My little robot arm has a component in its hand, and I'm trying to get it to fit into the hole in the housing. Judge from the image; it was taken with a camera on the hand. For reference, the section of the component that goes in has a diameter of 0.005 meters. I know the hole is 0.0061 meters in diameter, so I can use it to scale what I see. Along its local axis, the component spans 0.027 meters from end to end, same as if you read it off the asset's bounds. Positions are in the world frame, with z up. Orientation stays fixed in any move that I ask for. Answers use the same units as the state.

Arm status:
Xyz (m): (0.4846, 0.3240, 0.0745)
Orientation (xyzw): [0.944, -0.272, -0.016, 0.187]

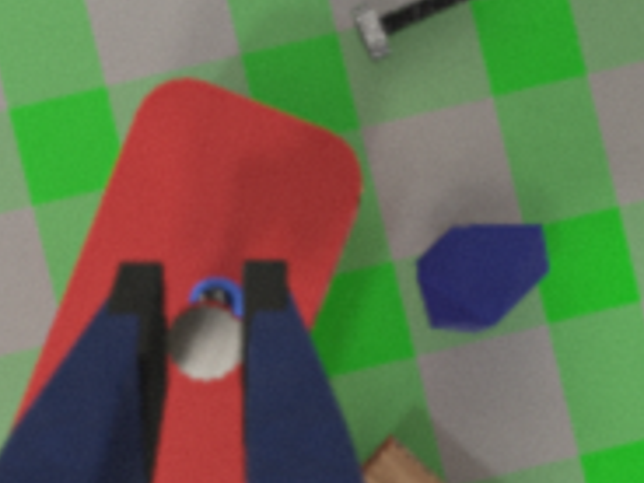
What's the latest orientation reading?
[0.944, -0.272, -0.016, 0.187]
